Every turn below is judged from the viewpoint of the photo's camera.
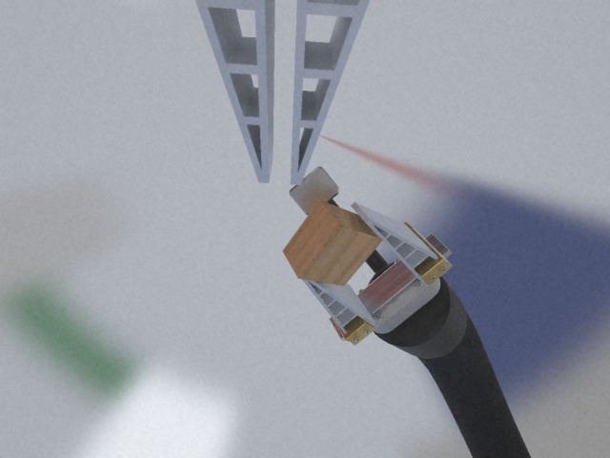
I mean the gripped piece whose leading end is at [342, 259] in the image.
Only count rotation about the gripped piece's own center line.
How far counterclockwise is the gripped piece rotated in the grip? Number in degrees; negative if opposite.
+16

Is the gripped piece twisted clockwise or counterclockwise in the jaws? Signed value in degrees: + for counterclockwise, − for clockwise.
+16
